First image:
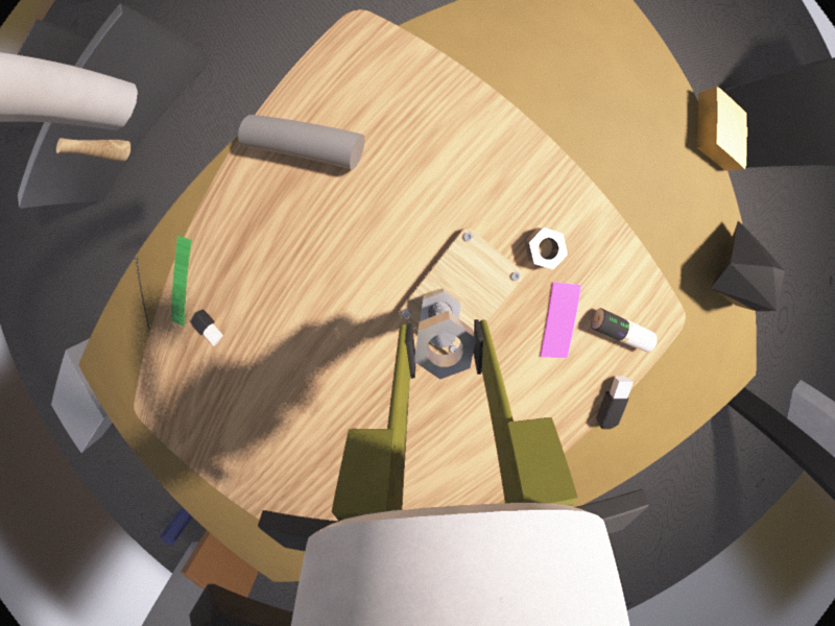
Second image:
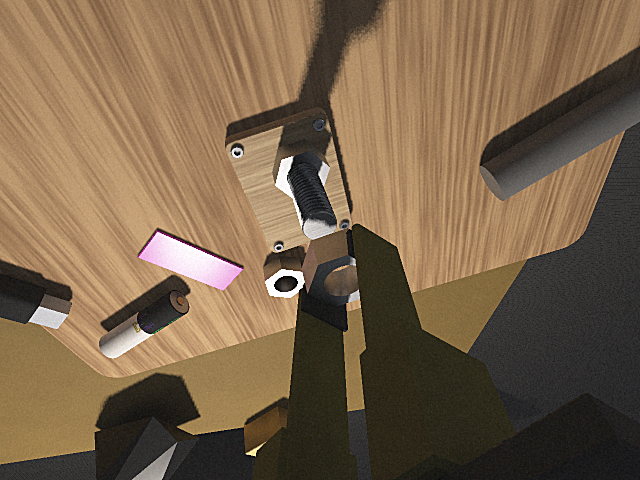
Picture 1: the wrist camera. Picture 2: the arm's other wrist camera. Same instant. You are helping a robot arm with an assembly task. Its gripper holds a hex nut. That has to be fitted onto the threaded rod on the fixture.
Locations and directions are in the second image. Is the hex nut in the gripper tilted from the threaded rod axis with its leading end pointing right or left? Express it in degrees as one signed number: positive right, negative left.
0
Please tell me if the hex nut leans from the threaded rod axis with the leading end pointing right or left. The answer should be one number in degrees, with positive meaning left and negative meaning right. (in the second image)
0
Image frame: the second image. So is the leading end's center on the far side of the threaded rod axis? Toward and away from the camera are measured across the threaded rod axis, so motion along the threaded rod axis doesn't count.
Yes
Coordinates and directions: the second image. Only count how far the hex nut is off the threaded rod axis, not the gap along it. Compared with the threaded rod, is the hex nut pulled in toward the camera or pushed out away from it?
Pushed out
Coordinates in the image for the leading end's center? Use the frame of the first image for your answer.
(443, 339)
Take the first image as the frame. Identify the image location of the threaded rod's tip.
(442, 334)
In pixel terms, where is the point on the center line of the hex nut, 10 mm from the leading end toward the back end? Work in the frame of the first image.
(444, 347)
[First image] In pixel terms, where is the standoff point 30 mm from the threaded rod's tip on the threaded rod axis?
(444, 357)
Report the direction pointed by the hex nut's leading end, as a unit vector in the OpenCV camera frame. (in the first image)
[0.05, -0.28, 0.96]
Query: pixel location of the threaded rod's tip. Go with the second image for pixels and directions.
(320, 226)
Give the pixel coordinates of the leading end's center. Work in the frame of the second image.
(336, 256)
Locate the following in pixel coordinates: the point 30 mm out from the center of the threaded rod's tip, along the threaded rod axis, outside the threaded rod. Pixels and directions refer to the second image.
(337, 276)
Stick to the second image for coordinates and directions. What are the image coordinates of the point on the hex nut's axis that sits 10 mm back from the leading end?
(342, 274)
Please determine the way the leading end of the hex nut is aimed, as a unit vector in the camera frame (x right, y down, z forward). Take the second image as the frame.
[-0.20, -0.63, 0.75]
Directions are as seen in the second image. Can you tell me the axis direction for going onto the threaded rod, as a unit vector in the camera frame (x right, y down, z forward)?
[-0.20, -0.63, 0.75]
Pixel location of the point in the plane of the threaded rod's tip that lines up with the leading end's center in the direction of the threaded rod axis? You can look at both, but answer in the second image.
(326, 230)
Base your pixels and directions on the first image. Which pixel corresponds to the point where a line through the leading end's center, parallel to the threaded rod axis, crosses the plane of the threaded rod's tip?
(442, 328)
